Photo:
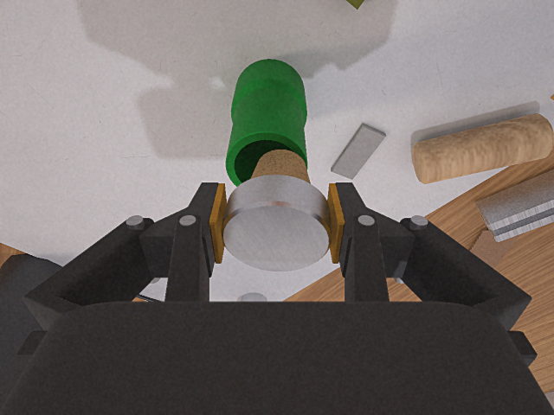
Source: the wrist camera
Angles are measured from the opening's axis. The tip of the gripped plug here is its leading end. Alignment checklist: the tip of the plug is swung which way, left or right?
right

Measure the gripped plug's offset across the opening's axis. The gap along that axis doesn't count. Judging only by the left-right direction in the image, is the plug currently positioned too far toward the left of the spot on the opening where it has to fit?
No

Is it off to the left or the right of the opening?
right

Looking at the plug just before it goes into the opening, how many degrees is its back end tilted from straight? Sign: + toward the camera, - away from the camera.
-3°
